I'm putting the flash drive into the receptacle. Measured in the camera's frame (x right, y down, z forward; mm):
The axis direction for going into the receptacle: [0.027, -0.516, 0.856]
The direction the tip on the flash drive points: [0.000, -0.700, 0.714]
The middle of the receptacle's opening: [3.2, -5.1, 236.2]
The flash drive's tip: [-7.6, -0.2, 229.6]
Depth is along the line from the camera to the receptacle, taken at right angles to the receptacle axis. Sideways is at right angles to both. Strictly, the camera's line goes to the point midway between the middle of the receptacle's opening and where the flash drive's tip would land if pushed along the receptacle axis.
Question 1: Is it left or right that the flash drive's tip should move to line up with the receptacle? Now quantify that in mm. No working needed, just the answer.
10.6 mm right
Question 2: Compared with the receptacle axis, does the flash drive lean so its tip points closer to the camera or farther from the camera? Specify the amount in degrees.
13.2° closer
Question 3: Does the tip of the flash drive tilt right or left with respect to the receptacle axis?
left
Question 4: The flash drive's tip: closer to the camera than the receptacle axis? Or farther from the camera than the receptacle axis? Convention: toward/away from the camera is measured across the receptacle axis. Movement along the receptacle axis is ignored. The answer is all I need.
farther
